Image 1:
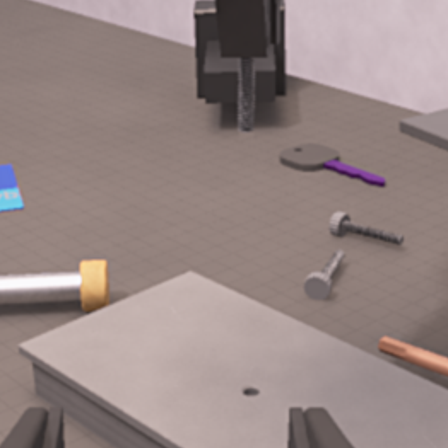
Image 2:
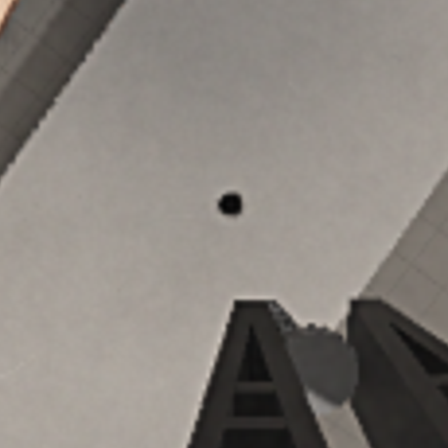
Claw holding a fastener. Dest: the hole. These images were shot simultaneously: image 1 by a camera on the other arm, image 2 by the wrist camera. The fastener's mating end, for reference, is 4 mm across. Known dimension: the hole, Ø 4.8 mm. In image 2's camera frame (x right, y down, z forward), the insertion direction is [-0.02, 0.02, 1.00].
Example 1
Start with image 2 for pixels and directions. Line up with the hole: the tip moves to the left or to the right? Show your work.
Tip at (268, 313), hole at (231, 205)
Gap along the axis ≈ 75.9 mm
Pushed straight in, it lands at (213, 207)
Its miss has a component of 18.3 px to the left
Scale that way ≈ 5.21 px/mm
Offset = 18.3 / 5.21 = 3.5 mm
So: right
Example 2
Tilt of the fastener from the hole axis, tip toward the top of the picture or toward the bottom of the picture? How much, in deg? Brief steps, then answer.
Tip at (268, 313)
20 mm back along its center line: (299, 352)
If it were straight, that would be at (292, 359)
The difference has a component of 6.5 px toward the top of the picture
At about 8.27 px/mm, that's 6.5 / 8.27 = 0.8 mm
Its tail end leans asin(0.8 / 20) = 2° that way, so its tip points toward the bottom of the picture
So: 2° down
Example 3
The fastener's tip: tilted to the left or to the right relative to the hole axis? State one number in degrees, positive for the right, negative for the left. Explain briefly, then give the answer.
Tip at (268, 313)
20 mm back along its center line: (299, 352)
If it were straight, that would be at (292, 359)
The difference has a component of 6.3 px to the right
At about 8.69 px/mm, that's 6.3 / 8.69 = 0.7 mm
Its tail end leans asin(0.7 / 20) = 2° that way, so its tip points to the left
So: -2
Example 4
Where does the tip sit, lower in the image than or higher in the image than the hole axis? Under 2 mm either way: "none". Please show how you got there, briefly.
Tip at (268, 313), hole at (231, 205)
Gap along the axis ≈ 75.9 mm
Pushed straight in, it lands at (213, 207)
Its miss has a component of 2.1 px toward the bottom of the picture
Scale that way ≈ 5.12 px/mm
Offset = 2.1 / 5.12 = 0.4 mm
So: none
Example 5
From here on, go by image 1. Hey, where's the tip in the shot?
(246, 130)
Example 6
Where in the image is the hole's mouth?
(251, 390)
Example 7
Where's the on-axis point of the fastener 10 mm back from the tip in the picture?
(246, 92)
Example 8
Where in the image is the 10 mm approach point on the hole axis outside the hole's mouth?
(250, 360)
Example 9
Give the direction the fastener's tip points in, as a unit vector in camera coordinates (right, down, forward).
[0.02, 0.87, 0.49]
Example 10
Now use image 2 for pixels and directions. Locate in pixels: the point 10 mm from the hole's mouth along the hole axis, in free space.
(237, 214)
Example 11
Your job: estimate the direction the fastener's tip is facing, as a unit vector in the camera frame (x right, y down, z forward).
[-0.06, 0.06, 1.00]
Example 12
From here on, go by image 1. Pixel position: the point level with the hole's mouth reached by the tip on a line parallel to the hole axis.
(252, 383)
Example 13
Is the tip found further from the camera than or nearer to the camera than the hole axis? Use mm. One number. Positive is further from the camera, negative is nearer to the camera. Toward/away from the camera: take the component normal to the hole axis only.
+3.5
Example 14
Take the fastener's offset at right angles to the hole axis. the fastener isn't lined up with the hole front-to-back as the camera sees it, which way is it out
back, away from the camera
